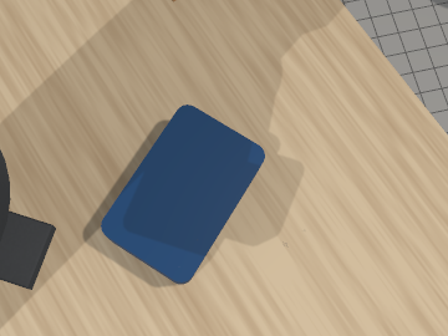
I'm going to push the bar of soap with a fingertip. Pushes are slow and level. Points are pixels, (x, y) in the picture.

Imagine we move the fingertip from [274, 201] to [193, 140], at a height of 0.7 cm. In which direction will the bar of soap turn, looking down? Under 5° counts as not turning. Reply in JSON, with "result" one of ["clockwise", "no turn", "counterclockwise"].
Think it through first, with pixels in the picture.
In the picture, it goes mostly left.
The center of mass is at [184, 194].
The push's line passes above the center of mass.
Pushing left, above the center of mass, turns it counterclockwise.
Answer: {"result": "counterclockwise"}
